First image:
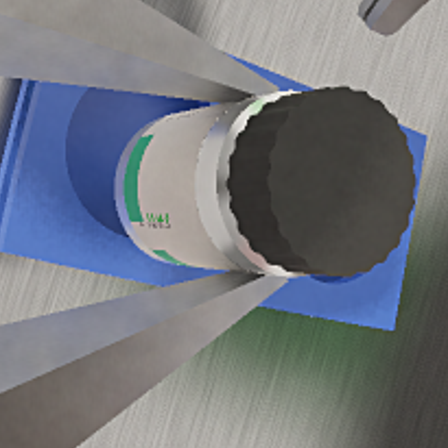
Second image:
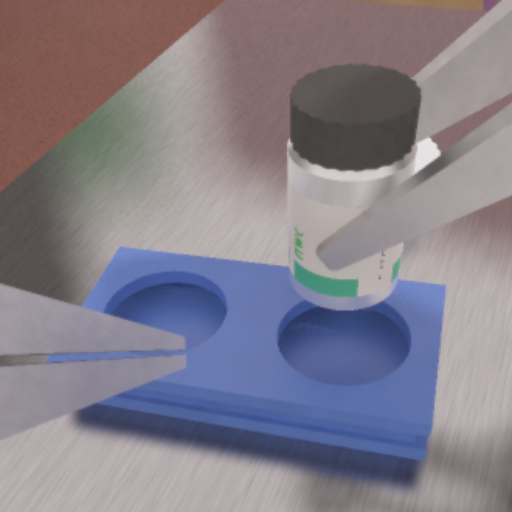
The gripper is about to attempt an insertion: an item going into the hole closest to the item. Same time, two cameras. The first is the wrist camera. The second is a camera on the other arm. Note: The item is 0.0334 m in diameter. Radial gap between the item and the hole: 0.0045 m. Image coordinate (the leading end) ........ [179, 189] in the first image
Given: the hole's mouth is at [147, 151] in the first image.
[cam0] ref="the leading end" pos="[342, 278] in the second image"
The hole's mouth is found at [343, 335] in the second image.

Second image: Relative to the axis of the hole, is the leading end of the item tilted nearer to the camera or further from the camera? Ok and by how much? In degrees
further, 1°
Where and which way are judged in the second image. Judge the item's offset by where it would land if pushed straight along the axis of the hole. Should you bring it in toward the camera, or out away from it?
In toward the camera
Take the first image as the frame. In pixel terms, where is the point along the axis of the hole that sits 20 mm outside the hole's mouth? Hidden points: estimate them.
[188, 146]
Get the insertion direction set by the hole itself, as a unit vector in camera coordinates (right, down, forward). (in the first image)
[-0.66, -0.01, 0.75]
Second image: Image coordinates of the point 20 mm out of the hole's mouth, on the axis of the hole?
[346, 287]
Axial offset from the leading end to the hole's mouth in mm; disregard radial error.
16 mm
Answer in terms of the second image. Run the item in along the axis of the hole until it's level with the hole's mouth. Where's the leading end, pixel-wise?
[340, 315]
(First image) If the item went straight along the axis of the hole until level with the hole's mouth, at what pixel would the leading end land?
[148, 190]
